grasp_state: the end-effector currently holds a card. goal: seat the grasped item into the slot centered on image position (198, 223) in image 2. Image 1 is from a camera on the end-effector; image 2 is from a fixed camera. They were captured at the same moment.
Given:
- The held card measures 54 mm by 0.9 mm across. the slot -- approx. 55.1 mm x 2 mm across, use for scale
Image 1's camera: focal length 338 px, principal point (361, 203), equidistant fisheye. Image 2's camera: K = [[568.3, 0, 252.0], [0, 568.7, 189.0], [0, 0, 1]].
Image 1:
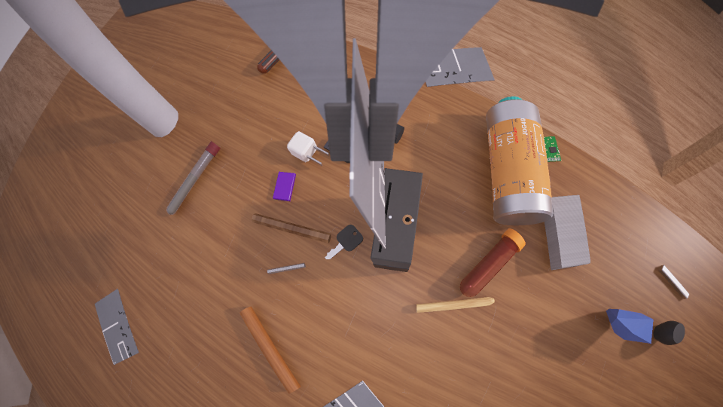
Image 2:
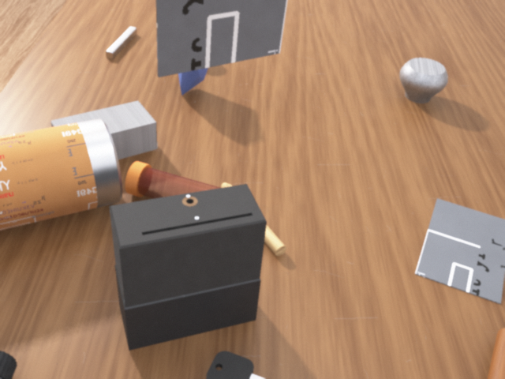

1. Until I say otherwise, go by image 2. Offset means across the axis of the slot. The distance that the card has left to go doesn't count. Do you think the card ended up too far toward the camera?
No
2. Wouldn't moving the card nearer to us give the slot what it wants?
Yes
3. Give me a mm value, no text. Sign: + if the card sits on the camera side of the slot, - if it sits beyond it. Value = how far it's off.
-5.0
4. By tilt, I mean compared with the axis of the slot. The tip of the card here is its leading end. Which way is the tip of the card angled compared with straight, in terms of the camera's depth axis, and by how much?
Away from the camera, 4°
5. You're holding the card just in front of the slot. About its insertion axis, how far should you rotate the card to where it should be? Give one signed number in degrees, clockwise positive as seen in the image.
+9°
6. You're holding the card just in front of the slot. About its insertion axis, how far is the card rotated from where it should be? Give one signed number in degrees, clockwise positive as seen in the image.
-9°
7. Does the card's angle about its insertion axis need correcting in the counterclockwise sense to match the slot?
No.
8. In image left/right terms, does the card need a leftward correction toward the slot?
Yes
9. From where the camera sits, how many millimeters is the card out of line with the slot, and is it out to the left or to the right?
7.7 mm, to the right
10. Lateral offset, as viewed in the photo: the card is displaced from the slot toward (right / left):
Right
